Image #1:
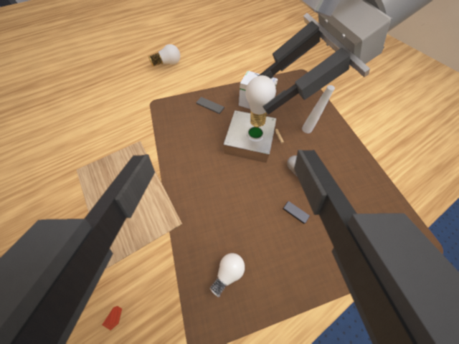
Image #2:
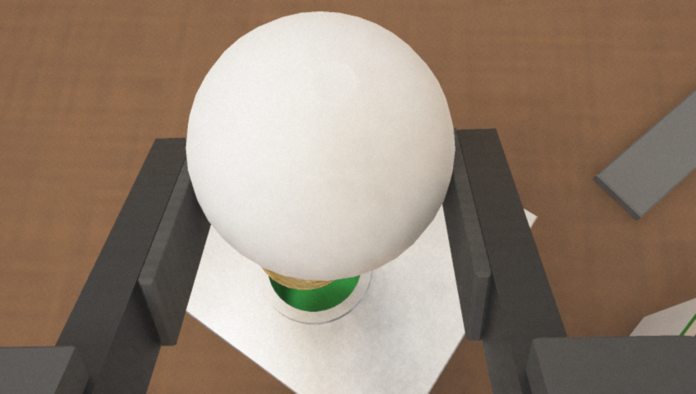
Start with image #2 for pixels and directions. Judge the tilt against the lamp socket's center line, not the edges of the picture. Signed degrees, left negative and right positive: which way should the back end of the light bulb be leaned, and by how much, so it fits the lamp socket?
-9°

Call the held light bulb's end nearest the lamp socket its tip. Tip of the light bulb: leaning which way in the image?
Left

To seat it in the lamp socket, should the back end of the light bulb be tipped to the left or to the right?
left
